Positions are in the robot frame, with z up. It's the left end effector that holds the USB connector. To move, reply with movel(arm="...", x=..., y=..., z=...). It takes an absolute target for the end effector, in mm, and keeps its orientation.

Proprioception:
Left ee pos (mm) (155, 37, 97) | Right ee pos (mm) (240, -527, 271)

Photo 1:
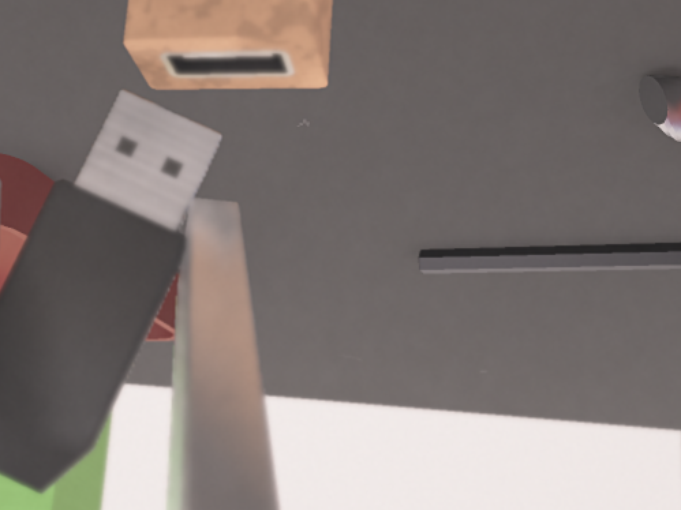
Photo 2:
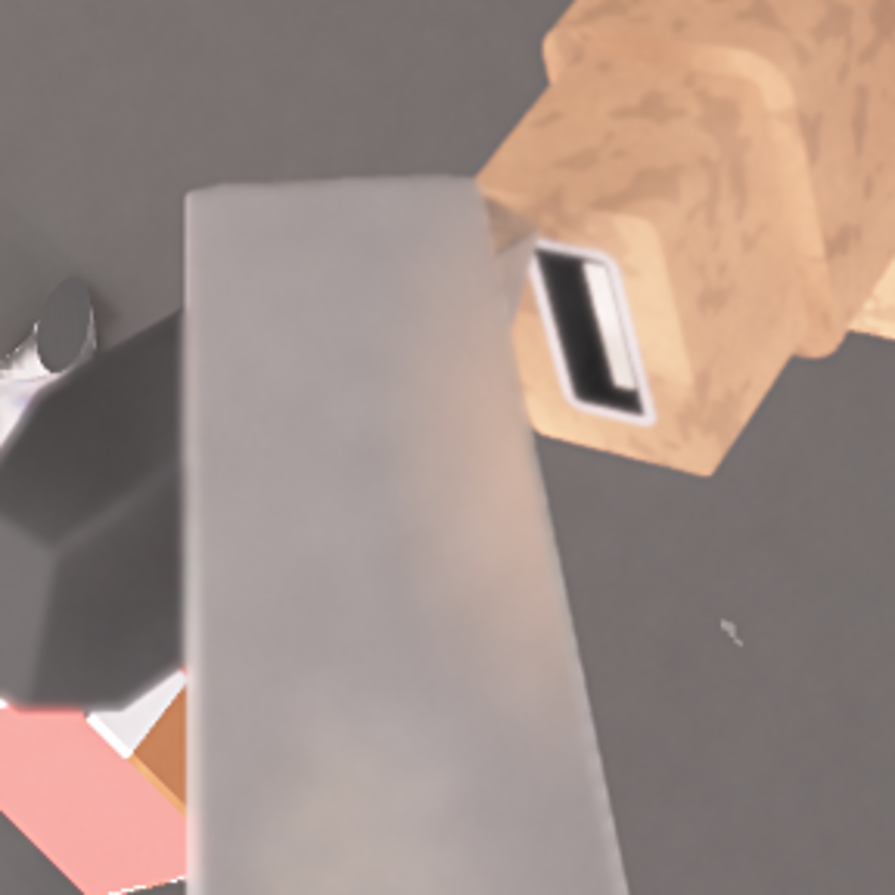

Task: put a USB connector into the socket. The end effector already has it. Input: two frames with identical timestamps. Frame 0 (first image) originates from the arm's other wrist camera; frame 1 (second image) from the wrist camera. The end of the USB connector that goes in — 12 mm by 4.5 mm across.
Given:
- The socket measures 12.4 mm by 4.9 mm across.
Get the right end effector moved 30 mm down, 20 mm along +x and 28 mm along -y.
movel(arm="right", x=260, y=-555, z=241)
